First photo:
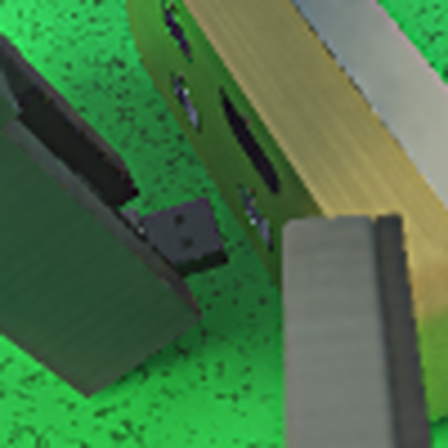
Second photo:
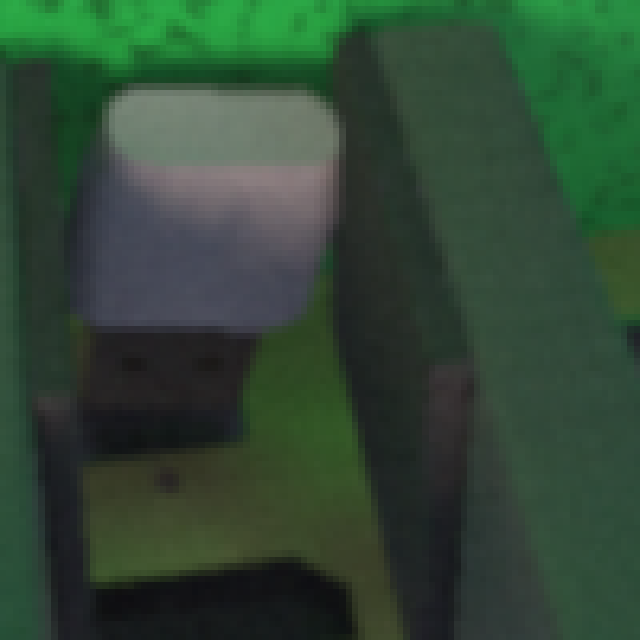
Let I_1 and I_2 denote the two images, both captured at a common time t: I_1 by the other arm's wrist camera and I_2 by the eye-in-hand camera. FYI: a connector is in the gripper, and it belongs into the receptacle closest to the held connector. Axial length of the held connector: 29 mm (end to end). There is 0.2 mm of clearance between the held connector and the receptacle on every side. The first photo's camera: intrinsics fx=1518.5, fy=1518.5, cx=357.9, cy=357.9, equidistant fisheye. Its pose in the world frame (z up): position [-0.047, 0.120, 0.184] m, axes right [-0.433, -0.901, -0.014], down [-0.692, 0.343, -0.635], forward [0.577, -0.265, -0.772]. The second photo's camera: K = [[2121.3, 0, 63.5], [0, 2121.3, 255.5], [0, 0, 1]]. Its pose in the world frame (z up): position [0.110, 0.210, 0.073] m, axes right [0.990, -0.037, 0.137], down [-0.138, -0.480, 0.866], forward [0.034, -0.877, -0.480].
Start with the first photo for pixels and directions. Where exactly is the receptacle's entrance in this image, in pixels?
(256, 216)
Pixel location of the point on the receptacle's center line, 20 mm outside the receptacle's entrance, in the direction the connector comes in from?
(143, 256)
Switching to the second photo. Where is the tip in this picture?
(157, 382)
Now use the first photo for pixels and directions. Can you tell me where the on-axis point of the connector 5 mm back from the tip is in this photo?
(189, 238)
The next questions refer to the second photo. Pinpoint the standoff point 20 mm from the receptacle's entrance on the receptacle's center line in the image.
(156, 298)
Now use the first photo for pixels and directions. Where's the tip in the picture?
(218, 229)
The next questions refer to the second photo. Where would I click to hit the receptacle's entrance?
(156, 419)
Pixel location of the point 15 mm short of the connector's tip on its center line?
(188, 262)
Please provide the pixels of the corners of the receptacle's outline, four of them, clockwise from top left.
(71, 401), (230, 379), (242, 437), (80, 460)
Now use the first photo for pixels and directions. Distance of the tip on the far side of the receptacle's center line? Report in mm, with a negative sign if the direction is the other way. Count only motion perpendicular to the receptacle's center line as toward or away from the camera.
0.0
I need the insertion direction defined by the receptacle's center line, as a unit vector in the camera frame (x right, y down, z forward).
[0.90, -0.34, 0.27]
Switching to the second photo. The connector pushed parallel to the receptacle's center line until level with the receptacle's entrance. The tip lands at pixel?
(156, 419)
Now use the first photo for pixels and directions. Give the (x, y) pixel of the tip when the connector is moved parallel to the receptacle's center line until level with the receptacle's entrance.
(255, 216)
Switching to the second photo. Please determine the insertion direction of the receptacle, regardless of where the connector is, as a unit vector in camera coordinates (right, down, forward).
[0.04, 0.48, 0.88]
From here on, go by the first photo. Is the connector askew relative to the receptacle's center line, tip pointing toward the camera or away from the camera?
Toward
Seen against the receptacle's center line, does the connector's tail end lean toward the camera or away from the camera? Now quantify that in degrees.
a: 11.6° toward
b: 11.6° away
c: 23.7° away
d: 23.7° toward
b
